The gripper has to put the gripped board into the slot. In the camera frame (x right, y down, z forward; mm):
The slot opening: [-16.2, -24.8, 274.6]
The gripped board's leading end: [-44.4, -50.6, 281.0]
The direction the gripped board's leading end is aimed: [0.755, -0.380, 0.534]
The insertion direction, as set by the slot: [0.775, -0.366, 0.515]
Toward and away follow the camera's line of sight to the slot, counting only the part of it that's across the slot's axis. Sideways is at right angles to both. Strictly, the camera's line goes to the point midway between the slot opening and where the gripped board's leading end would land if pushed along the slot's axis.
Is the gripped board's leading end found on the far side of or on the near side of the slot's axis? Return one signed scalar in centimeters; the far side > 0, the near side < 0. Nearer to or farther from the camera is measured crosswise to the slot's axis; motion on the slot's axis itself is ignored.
+1.94
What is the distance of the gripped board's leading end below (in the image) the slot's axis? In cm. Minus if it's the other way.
-3.22
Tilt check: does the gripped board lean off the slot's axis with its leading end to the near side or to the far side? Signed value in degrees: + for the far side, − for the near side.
+1.5
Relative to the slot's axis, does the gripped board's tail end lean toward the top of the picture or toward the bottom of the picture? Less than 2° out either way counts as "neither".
neither
